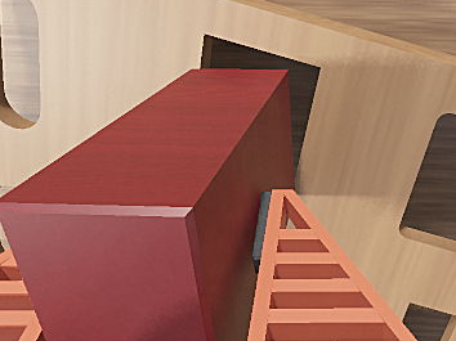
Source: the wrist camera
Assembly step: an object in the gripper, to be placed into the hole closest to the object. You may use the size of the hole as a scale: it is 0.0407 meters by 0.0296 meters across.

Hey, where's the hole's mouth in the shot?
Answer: [248, 128]

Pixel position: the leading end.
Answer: [247, 136]

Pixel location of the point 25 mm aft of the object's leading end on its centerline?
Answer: [221, 175]

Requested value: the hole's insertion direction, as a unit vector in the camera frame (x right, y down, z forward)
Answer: [0.11, -0.43, 0.90]

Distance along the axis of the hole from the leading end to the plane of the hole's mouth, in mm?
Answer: 2.9 mm

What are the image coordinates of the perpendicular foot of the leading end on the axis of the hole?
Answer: [245, 131]

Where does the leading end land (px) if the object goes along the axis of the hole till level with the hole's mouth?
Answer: [250, 133]

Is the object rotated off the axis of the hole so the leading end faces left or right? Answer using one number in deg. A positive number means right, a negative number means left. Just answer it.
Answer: -3.4

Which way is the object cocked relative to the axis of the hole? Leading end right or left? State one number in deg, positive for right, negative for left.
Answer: -3.4

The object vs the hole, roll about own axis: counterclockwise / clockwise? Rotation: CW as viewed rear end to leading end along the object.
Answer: counterclockwise

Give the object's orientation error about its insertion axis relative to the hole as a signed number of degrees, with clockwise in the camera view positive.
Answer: -14.4°

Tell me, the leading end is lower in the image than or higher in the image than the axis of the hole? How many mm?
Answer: 1.3 mm lower

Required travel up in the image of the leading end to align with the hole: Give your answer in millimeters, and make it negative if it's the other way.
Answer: 1.3

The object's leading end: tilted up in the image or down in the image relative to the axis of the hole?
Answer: up
